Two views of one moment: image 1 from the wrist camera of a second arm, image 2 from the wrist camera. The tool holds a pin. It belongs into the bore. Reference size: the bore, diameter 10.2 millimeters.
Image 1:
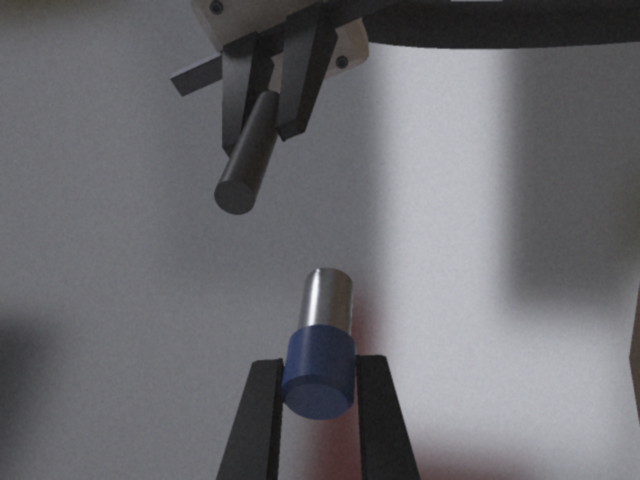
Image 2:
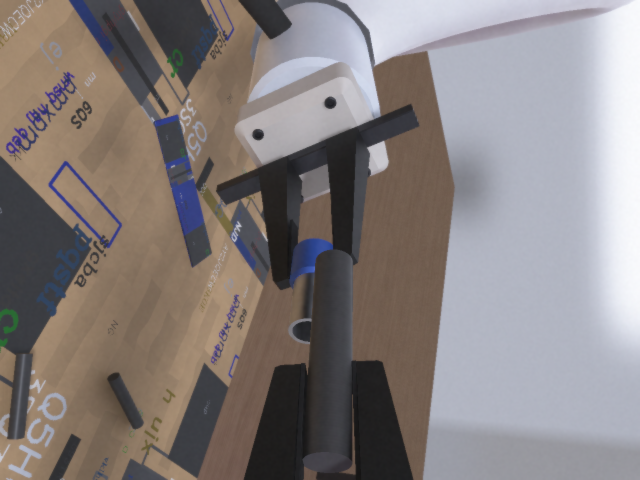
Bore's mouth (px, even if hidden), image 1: (328, 285)
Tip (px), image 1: (234, 197)
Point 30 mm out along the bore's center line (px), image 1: (336, 215)
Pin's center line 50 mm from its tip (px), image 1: (270, 109)
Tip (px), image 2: (334, 262)
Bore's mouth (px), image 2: (308, 331)
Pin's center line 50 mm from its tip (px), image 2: (327, 450)
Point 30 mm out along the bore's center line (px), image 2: (301, 422)
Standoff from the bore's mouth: 2 mm
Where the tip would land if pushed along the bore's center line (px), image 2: (334, 256)
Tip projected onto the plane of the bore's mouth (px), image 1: (232, 203)
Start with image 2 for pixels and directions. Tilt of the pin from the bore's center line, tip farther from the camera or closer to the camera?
Closer
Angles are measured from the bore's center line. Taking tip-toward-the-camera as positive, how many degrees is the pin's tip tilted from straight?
2.4 degrees
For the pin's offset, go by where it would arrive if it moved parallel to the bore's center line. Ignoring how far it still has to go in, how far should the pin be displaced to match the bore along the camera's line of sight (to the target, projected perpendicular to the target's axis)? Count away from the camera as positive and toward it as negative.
+33 mm
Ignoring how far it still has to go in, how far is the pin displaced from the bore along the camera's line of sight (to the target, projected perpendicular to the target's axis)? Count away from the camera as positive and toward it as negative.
-33 mm
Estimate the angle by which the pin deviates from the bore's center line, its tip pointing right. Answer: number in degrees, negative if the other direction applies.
-0.7
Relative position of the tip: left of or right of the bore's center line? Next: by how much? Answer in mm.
Right, 6 mm
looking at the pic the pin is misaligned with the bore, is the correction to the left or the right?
to the left
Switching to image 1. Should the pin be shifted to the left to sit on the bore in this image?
No
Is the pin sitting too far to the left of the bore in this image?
Yes
